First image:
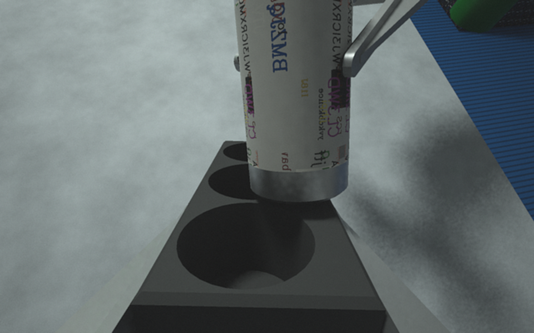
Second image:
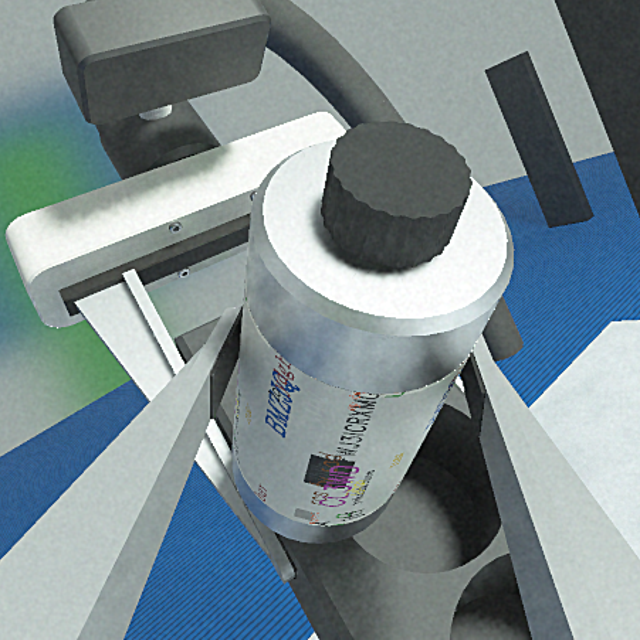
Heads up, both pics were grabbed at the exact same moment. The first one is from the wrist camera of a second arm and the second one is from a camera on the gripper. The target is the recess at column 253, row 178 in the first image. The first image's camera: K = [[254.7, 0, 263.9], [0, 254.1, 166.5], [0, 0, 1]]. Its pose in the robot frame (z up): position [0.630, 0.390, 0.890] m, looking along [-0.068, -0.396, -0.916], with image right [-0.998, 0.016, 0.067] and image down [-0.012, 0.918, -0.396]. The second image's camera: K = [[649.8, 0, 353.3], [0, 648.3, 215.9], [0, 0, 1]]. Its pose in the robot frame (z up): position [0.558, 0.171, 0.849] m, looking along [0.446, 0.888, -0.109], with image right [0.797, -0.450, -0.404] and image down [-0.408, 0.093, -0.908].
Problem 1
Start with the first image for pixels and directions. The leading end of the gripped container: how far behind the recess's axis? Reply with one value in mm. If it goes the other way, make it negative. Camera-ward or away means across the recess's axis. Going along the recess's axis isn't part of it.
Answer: -17.9
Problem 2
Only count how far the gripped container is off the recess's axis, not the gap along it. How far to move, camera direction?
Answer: 17.9 mm away from the camera.
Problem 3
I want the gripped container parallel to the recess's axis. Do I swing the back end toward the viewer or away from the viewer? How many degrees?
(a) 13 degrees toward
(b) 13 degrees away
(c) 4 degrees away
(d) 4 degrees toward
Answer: d
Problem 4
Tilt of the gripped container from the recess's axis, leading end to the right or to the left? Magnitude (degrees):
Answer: right, 6 degrees
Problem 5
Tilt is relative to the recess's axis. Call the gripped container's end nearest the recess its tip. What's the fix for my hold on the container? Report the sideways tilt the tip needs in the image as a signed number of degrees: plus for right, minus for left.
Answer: -6°
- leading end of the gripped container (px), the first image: (298, 185)
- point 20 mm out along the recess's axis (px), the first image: (253, 145)
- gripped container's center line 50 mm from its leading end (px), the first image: (294, 81)
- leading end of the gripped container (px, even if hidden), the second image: (316, 456)
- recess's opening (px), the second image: (419, 476)
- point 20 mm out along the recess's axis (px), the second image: (427, 445)
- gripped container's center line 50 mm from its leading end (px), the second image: (343, 365)
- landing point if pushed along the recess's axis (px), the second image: (316, 464)
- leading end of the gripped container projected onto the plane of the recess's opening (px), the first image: (297, 194)
